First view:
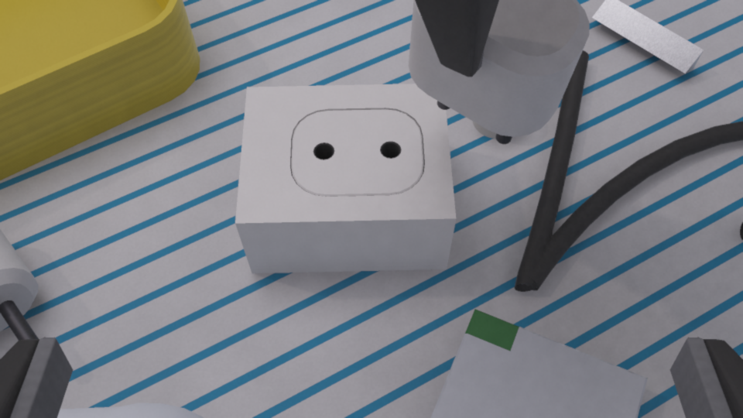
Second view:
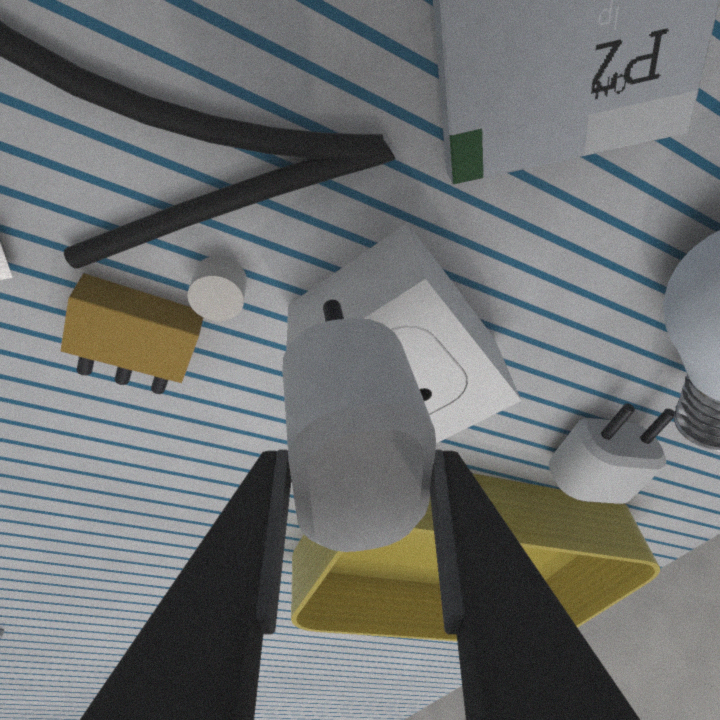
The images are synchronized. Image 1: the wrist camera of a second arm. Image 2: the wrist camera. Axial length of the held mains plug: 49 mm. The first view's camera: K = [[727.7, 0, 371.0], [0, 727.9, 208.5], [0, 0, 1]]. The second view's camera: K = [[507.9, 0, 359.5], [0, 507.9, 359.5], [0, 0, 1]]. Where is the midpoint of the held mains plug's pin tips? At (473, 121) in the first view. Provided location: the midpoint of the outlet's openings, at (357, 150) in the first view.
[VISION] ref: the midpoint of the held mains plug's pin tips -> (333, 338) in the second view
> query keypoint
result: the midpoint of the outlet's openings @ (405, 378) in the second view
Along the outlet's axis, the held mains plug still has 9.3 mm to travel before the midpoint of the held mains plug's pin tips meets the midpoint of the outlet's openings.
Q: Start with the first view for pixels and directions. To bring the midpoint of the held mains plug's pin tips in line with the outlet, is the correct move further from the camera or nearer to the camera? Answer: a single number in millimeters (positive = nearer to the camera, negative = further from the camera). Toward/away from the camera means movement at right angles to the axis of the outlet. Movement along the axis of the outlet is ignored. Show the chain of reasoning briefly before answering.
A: The first view: tip at (473, 121), outlet at (357, 150)
The second view: tip at (333, 338), outlet at (405, 378)
Let g be the gap along the axis, d the offset away from the first view's camera, and s the offset to the right in the first view
s ≈ 31.8 mm
In the first view it looks 6.9 mm out along the axis: 0.58 g + 0.81 d - 0.11 s = 6.9
In the second view it looks -15.6 mm across the axis (right is positive): -0.95 d - 0.31 s = -15.6
Solving: g = 9.5 mm, d = 6.0 mm
So: 6.0

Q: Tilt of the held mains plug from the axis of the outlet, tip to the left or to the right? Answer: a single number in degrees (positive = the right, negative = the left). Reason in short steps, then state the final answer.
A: Tip at (473, 121)
30 mm back along its center line: (490, 54)
If it were straight, that would be at (488, 44)
The difference has a component of 2.2 px to the right
At about 4.21 px/mm, that's 2.2 / 4.21 = 0.5 mm
Its rear end leans asin(0.5 / 30) = 1° that way, so its tip points to the left
So: -1

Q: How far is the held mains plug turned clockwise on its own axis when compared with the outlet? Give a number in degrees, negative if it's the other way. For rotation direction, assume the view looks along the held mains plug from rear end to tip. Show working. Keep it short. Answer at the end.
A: Across its tip, its midline runs from (438, 100) to (509, 142)
Matched to the outlet, that would run from (431, 121) to (515, 120)
So it's rolled about 36° clockwise
So: 36
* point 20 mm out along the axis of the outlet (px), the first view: (355, 105)
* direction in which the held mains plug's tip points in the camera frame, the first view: [0.00, 0.42, 0.91]
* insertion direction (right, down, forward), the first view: [0.01, 0.51, 0.86]
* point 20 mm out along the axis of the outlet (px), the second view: (416, 429)
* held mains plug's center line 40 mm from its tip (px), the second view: (359, 459)
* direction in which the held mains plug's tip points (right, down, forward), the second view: [-0.16, -0.61, 0.78]
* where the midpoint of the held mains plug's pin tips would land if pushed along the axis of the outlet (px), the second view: (331, 316)
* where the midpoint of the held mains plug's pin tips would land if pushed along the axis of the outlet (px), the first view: (469, 141)

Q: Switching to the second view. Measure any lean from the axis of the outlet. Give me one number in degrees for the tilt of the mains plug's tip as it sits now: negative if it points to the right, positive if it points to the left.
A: +5°

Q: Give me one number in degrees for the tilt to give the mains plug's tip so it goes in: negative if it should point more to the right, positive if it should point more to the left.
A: -5°

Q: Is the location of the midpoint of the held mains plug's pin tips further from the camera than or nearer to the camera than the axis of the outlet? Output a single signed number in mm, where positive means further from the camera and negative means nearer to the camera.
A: -27.0
